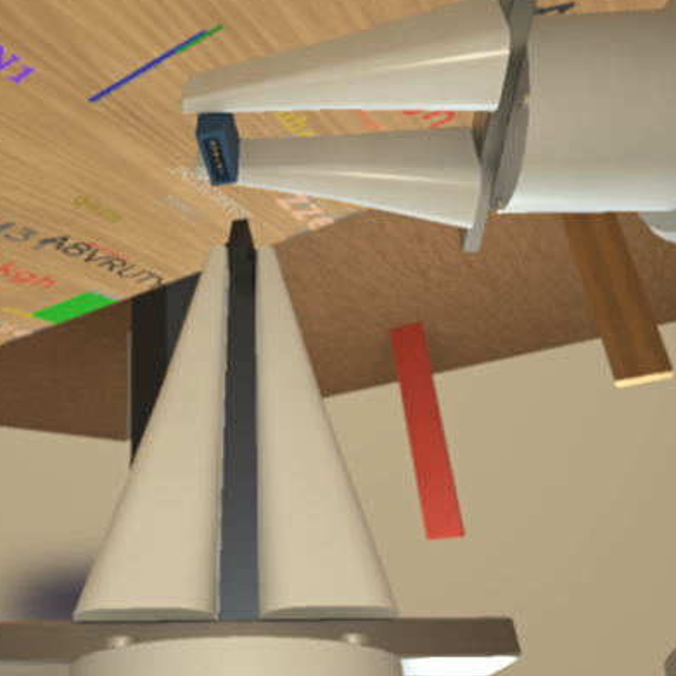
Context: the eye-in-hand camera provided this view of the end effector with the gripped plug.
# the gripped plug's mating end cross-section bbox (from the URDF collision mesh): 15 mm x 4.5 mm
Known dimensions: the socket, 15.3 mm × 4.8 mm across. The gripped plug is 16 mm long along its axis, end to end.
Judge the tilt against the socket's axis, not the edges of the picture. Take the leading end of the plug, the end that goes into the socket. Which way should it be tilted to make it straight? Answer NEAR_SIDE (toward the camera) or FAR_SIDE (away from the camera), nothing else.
NEAR_SIDE
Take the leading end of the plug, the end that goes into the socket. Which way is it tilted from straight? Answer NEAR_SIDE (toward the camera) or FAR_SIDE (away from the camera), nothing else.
FAR_SIDE
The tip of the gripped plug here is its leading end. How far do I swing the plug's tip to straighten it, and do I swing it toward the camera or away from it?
10°, toward the camera
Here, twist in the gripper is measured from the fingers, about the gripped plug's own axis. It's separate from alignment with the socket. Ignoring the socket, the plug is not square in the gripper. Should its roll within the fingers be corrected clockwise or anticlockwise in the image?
Clockwise
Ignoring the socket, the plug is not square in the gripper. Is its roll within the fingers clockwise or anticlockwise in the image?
Anticlockwise
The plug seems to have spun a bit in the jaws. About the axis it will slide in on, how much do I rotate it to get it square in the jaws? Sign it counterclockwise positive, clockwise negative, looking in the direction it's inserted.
-14°
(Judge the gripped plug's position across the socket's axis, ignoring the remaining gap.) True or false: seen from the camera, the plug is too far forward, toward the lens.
False
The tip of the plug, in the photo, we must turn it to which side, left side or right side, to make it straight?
left
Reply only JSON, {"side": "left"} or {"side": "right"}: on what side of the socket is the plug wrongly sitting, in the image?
{"side": "right"}
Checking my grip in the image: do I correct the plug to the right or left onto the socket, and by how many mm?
Left, 10 mm
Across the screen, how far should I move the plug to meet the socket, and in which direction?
10 mm to the left
